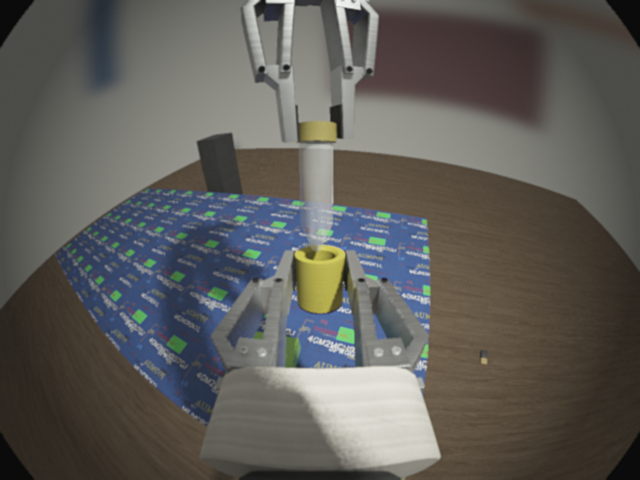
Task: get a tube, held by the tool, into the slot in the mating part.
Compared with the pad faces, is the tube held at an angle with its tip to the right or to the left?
left

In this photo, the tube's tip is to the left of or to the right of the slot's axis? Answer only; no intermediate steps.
left

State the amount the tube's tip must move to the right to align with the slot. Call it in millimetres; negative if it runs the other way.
+3

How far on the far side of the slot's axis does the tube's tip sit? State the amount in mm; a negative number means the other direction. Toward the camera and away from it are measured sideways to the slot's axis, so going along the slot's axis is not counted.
0

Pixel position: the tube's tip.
(316, 249)

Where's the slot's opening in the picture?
(320, 253)

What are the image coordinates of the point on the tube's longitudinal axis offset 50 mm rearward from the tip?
(316, 185)

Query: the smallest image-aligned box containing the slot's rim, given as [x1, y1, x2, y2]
[304, 247, 335, 259]

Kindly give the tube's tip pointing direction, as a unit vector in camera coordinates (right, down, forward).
[0.00, 0.95, 0.32]

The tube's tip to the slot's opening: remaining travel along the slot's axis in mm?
3 mm

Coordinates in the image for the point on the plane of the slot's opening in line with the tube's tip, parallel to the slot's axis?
(316, 253)
